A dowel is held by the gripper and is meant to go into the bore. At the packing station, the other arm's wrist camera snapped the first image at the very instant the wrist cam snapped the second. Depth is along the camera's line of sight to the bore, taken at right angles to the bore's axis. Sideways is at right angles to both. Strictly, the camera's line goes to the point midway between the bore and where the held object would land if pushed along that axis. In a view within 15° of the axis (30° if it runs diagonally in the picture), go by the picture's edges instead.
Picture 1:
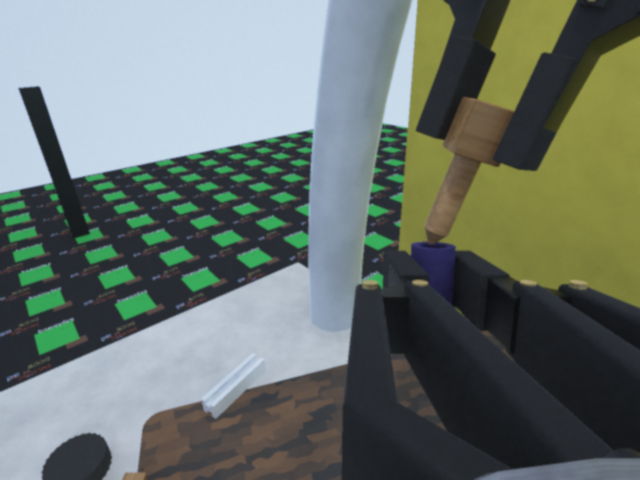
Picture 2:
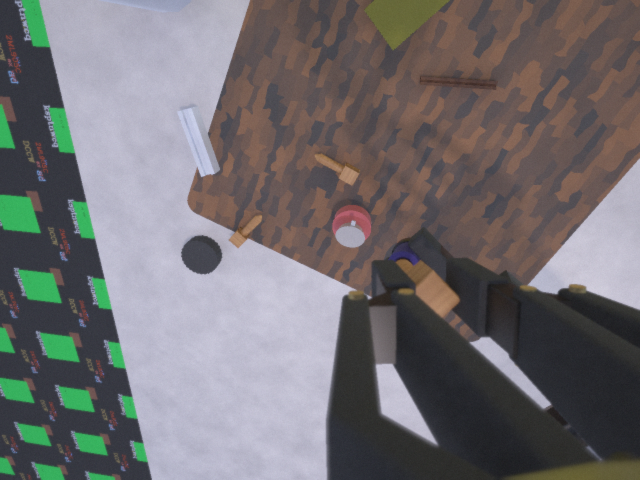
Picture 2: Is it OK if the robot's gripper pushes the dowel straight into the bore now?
No. Swing the dowel's tail end 18.1 degrees left and 10.9 degrees away from the camera, pivoting on its tip. Shift the dowel 0.002 m right. Then slide it straight in.
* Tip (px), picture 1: (430, 243)
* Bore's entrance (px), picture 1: (433, 245)
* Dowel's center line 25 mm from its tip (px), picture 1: (455, 186)
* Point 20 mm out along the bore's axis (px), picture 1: (435, 196)
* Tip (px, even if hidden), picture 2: (399, 266)
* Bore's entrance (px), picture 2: (402, 267)
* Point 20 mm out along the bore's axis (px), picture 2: (397, 277)
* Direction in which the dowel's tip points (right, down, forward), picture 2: [-0.02, -0.17, 0.98]
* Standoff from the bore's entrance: 0.001 m
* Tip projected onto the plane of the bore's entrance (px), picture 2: (399, 265)
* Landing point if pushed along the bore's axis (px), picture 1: (430, 244)

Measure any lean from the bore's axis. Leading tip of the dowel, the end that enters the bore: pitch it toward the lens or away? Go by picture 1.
Toward the lens

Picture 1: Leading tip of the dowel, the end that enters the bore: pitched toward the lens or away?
Away
